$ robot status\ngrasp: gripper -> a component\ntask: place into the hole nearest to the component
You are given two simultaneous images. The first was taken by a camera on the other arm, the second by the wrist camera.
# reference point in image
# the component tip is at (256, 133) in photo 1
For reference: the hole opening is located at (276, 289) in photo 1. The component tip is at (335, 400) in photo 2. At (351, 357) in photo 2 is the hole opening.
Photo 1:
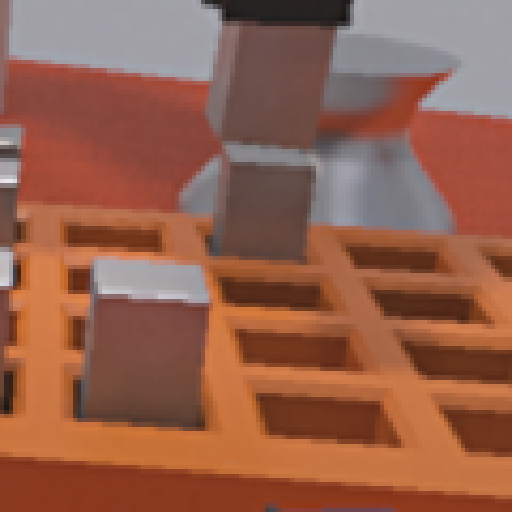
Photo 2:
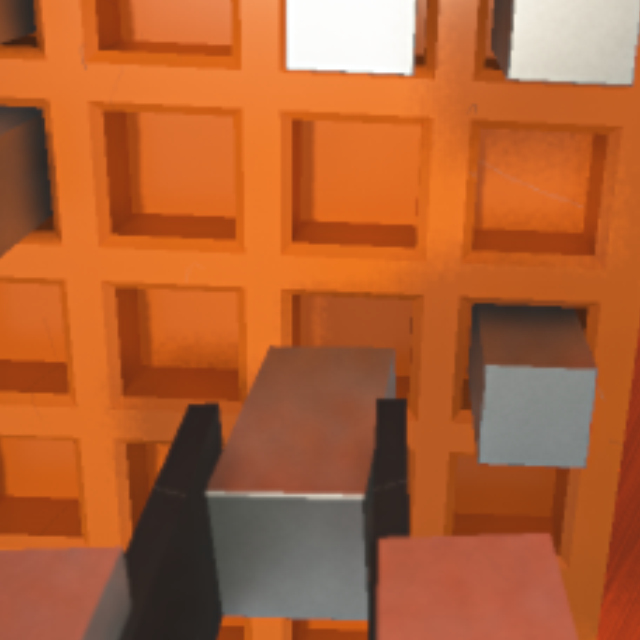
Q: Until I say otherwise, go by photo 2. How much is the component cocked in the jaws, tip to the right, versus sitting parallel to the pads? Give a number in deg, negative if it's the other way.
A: +5

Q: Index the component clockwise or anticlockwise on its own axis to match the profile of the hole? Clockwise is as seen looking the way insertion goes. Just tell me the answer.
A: Clockwise

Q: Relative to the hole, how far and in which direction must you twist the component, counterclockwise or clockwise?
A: Twist it 4° clockwise.

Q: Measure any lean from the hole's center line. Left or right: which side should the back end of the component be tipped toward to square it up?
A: Right

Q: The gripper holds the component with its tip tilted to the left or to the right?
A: The tip is tilted to the right.

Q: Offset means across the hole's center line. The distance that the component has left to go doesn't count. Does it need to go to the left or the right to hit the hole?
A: right

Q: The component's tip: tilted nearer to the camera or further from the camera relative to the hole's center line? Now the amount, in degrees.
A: 4° nearer

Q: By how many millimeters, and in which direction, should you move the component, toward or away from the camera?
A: 7.2 mm away from the camera

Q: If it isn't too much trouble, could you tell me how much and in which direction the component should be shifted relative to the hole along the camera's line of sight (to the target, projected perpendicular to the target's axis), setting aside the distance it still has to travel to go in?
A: 7.2 mm away from the camera
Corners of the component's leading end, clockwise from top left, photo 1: (204, 114), (293, 124), (311, 152), (218, 141)
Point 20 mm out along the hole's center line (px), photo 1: (289, 189)
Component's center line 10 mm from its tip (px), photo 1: (266, 81)
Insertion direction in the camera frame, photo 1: [-0.05, 0.96, 0.28]
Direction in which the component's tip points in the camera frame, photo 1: [-0.11, 0.93, 0.35]
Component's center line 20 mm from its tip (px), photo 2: (311, 483)
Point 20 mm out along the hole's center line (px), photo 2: (342, 411)
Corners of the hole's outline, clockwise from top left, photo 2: (291, 298), (413, 304), (408, 412), (291, 407)
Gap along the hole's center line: 30.4 mm
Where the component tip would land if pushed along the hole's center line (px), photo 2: (349, 317)
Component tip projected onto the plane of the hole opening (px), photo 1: (238, 287)
